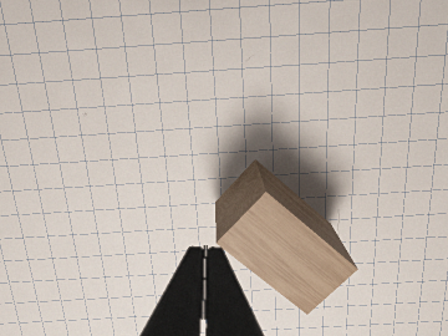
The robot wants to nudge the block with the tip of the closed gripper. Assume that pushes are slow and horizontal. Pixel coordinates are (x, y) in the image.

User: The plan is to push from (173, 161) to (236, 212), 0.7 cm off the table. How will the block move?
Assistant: It slides, and turns counterclockwise by about 15° (seen from above).
